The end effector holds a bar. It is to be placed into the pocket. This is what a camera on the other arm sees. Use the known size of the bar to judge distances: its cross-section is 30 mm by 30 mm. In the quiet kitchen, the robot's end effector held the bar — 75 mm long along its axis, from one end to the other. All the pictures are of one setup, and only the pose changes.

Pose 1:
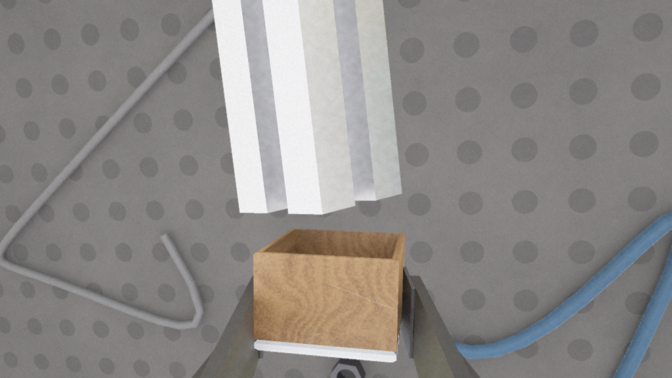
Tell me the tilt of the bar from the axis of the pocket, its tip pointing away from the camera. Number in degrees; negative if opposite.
0

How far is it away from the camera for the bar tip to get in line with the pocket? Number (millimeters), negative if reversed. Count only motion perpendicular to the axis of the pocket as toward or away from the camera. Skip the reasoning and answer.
0

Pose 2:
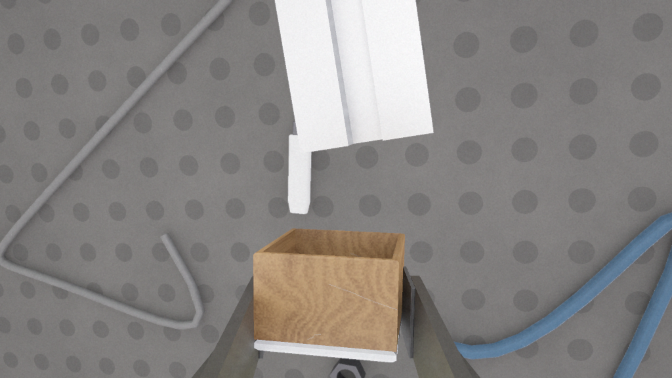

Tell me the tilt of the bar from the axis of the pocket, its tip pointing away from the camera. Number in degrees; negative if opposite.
2

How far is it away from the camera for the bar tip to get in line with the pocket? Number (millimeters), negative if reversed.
2
